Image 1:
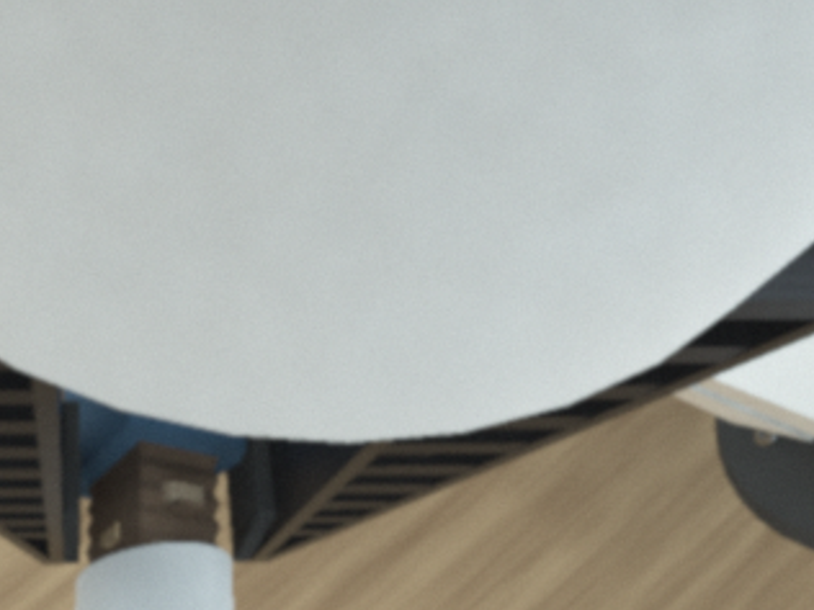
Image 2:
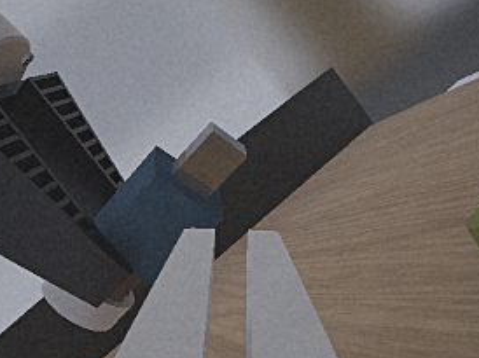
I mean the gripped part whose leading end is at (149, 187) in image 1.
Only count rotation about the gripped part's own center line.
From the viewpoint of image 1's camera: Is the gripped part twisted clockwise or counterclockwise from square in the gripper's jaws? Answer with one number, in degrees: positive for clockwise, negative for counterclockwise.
+22
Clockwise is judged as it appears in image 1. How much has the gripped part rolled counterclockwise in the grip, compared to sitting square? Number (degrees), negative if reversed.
-22
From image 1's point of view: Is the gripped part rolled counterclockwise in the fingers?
No
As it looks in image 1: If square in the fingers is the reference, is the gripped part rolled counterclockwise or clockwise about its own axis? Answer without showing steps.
Clockwise
